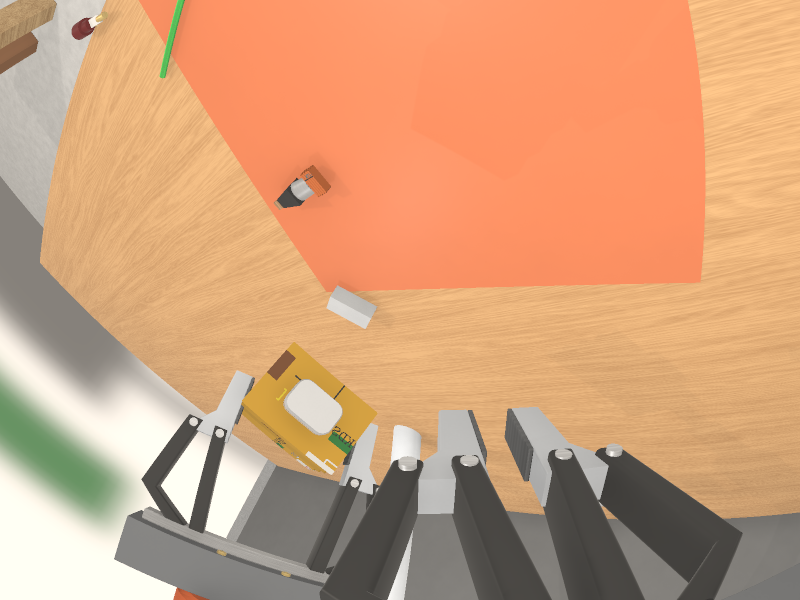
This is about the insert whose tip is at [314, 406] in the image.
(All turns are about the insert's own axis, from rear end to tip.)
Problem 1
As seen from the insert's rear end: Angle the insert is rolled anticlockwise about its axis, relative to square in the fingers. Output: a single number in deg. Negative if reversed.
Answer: 19
